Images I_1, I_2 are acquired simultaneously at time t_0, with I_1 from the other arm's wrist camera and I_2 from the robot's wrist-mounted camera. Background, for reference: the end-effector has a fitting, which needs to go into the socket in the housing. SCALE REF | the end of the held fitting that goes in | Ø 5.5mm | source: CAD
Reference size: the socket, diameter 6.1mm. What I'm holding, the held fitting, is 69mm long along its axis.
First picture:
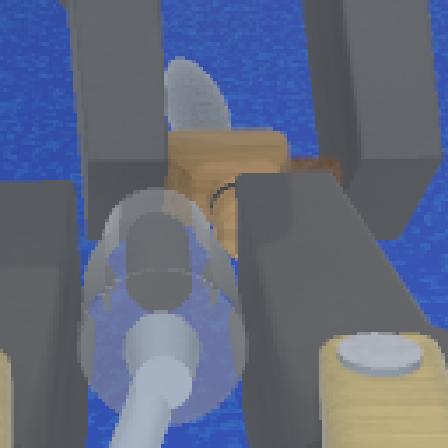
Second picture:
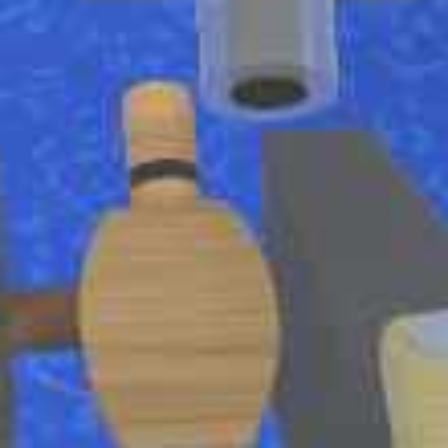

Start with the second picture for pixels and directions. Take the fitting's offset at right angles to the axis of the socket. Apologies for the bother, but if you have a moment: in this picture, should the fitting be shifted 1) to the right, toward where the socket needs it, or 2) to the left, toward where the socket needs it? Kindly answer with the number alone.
1
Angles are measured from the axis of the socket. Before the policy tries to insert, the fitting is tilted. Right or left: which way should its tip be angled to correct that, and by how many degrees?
Right, 3.7 degrees
